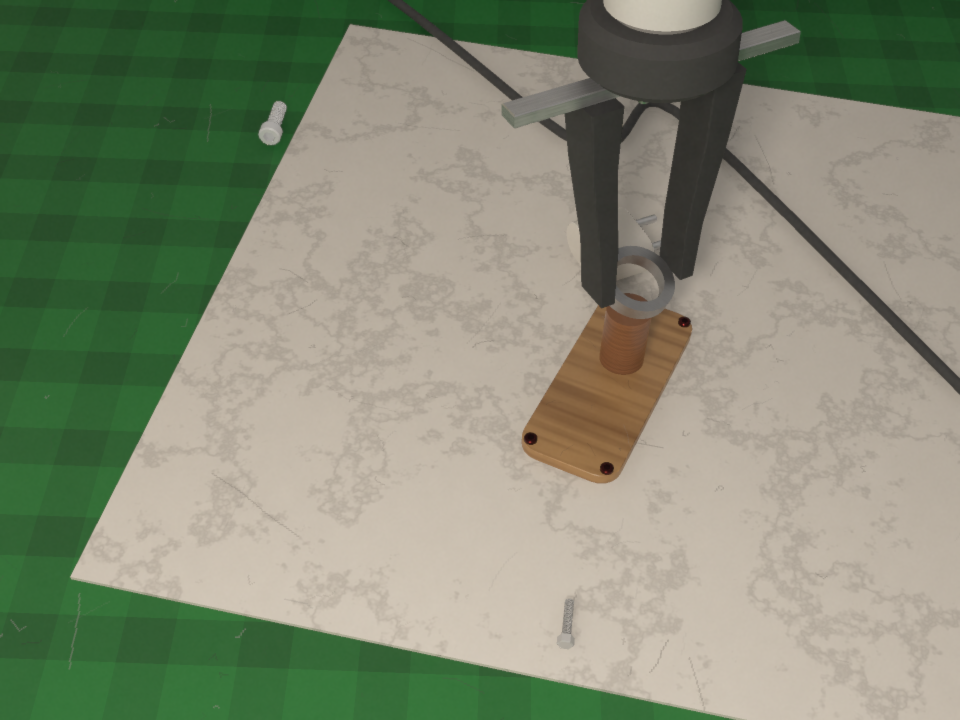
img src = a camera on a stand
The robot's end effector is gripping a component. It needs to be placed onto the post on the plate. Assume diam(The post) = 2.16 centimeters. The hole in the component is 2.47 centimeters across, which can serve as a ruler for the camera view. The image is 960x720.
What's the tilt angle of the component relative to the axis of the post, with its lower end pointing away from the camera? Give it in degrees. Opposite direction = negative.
11
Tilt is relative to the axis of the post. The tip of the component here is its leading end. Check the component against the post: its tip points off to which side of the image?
Left
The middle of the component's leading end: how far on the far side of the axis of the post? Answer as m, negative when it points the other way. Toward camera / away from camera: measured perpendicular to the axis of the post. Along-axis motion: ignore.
0.0022
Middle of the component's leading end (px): (633, 286)
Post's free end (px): (629, 309)
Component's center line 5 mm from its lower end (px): (637, 280)
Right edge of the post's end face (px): (652, 313)
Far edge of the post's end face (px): (632, 293)
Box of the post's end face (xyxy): [606, 293, 652, 326]
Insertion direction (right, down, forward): [-0.03, 0.67, 0.74]
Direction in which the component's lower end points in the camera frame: [-0.23, 0.47, 0.85]
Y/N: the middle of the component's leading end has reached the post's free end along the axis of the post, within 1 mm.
No
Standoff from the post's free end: 0.0131 m
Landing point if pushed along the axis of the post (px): (630, 306)
